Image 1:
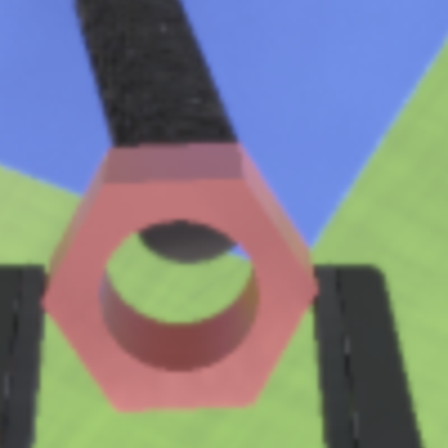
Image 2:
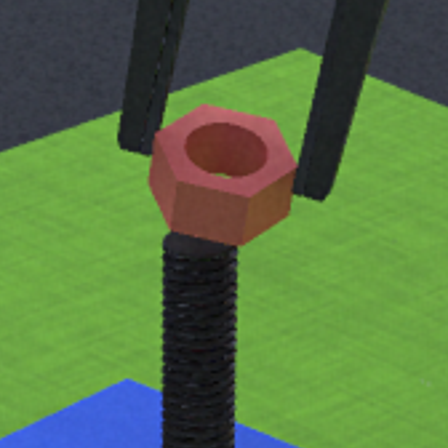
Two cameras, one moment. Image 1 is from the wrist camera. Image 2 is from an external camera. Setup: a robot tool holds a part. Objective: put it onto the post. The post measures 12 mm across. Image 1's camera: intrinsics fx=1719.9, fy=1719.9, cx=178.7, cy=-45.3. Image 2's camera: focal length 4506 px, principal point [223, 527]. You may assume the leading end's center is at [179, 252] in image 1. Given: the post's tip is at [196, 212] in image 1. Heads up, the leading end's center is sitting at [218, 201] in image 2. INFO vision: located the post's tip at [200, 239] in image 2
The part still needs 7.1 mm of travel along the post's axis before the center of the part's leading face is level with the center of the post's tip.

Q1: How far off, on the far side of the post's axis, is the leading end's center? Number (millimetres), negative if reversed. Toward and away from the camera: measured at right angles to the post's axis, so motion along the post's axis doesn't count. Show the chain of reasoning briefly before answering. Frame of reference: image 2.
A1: Image 2: leading end at [218, 201], post at [200, 239]
Image 1: leading end at [179, 252], post at [196, 212]
Let g be the gap along the axis, d the offset away from image 2's camera, and s the offset to the right in image 2
s ≈ 2.6 mm
In image 2 it looks 5.9 mm out along the axis: 0.91 g + 0.41 d = 5.9
In image 1 it looks 2.7 mm out along the axis: 0.57 g + 0.82 d - 0.06 s = 2.7
Solving: g = 7.2 mm, d = -1.5 mm
=> -1.5

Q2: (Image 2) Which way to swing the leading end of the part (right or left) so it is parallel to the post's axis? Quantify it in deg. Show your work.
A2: Leading end at [218, 201]
10 mm back along its center line: [226, 150]
If it were straight, that would be at [218, 140]
The difference has a component of 7.6 px right
At about 6.61 px/mm, that's 7.6 / 6.61 = 1.1 mm
Its tail end leans asin(1.1 / 10) = 6° that way, so its leading end points left
=> Right, 6°

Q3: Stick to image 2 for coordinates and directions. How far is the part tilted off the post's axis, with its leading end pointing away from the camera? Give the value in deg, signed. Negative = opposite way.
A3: 16

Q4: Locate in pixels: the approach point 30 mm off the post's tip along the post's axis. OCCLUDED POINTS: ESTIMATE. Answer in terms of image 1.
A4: [271, 433]

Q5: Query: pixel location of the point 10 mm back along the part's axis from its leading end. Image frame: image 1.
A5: [179, 295]

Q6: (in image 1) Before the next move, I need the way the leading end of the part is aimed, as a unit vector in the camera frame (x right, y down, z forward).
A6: [0.00, -0.18, 0.98]

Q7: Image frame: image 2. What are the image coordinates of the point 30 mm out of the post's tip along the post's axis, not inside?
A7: [202, 57]

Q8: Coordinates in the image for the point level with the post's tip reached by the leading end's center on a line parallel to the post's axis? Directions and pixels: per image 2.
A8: [217, 243]

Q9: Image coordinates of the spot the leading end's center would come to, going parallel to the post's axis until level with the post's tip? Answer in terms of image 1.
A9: [165, 206]
